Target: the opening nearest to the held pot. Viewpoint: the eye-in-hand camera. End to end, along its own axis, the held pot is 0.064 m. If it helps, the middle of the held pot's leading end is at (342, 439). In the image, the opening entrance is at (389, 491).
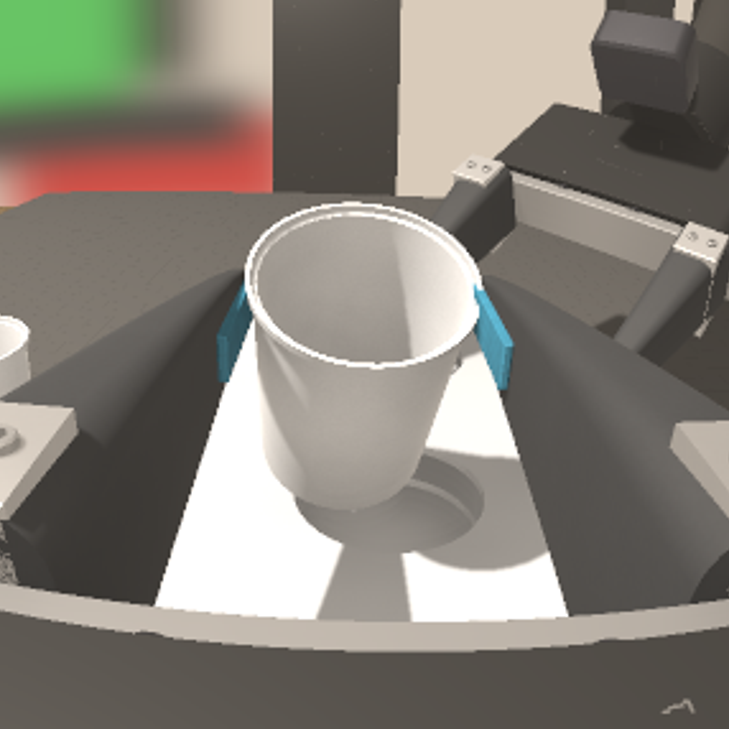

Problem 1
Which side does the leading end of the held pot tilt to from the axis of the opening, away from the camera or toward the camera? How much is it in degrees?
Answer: away, 25 deg
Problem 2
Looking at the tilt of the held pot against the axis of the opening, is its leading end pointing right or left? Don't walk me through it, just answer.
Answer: left
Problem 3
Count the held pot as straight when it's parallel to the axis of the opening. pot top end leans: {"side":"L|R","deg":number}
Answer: {"side":"R","deg":5}
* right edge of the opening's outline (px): (484, 493)
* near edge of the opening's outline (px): (389, 553)
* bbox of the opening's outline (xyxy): [293, 441, 484, 553]
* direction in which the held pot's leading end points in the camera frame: [-0.04, 0.71, 0.70]
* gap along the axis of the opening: 17.2 mm
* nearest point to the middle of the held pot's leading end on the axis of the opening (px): (393, 442)
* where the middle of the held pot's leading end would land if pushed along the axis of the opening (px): (340, 487)
